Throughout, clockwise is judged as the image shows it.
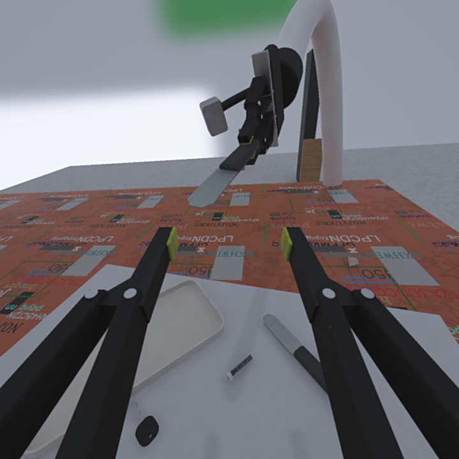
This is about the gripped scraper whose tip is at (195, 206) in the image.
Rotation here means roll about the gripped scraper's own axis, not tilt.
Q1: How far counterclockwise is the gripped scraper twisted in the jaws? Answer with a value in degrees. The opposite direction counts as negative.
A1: -12
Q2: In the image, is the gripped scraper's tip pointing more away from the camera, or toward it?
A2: Toward
